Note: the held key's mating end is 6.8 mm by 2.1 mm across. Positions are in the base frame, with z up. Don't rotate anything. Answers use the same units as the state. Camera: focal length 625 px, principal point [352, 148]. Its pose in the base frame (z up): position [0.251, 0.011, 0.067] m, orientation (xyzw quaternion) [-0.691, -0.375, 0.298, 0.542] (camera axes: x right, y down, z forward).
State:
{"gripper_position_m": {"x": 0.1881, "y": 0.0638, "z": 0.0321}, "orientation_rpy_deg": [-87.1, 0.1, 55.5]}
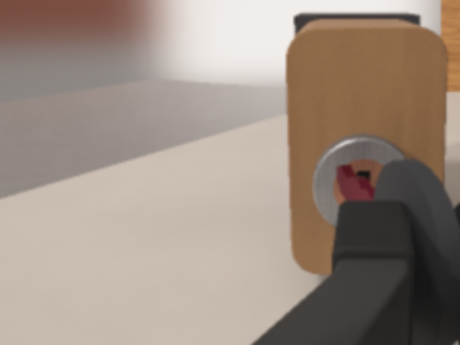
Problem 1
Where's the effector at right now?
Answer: {"x": 0.1881, "y": 0.0638, "z": 0.0321}
